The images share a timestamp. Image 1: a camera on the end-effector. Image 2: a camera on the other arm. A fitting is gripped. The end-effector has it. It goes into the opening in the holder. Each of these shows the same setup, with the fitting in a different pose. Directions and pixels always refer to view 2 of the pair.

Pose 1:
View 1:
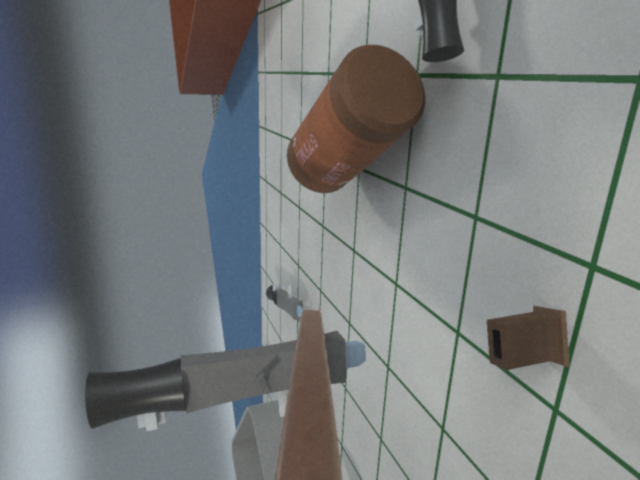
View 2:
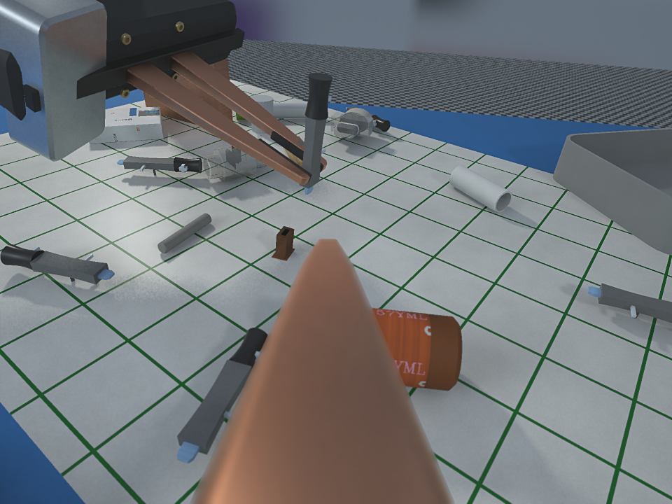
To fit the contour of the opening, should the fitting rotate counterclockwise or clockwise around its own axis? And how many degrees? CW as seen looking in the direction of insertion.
Counterclockwise, 11°
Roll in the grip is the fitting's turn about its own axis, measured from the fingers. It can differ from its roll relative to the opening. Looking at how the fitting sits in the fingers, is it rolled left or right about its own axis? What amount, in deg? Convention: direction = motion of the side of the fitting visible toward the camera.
0°
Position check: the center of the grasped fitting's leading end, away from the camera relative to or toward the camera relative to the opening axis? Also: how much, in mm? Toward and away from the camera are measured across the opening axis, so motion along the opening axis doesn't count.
Toward, 3.7 mm

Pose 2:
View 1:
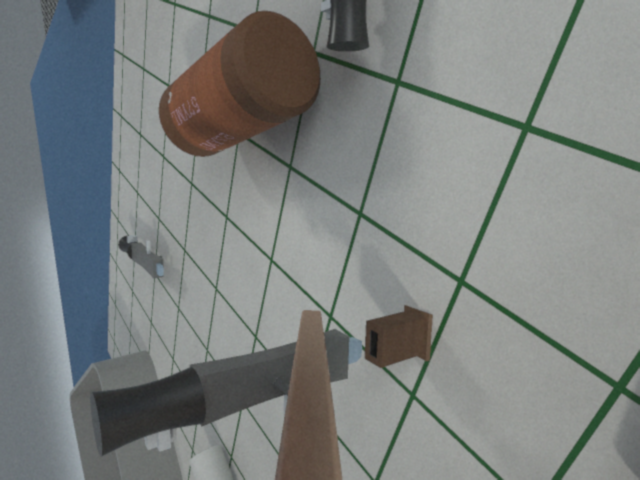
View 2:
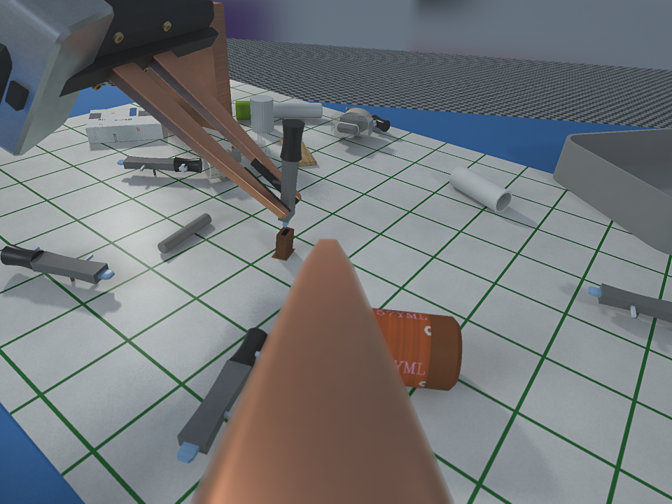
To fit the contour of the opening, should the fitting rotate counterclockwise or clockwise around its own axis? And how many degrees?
0°
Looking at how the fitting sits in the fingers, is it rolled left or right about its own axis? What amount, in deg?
0°
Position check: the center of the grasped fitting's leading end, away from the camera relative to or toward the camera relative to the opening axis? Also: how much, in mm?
0.0 mm
